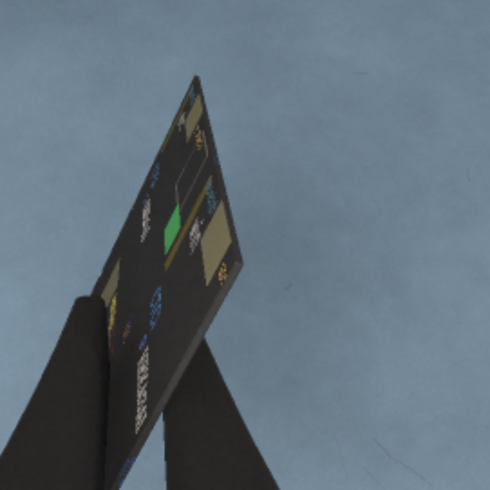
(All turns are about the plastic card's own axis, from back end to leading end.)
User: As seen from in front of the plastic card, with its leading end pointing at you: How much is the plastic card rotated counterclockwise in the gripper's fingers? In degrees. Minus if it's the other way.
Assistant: 26
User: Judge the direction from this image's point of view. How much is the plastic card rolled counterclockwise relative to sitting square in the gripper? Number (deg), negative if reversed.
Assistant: -26
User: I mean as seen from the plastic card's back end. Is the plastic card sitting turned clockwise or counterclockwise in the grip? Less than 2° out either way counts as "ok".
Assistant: Clockwise
